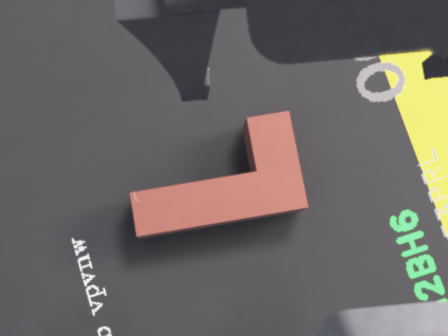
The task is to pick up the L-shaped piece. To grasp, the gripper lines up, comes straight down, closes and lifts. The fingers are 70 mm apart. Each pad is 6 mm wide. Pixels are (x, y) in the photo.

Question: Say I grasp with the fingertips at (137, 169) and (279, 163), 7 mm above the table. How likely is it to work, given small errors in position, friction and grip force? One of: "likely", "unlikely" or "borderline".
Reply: unlikely
